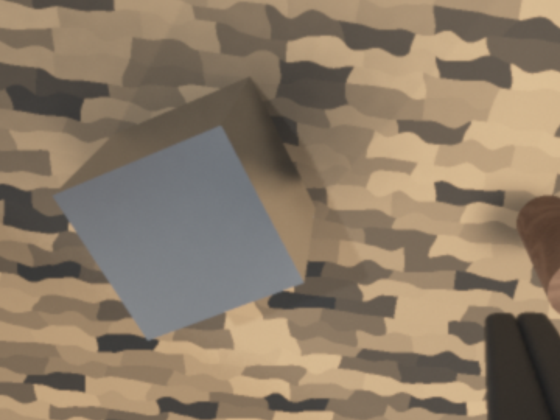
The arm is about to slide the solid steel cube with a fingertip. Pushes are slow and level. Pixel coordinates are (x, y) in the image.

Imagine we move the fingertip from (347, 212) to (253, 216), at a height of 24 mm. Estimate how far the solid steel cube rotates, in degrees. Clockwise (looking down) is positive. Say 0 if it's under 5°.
17
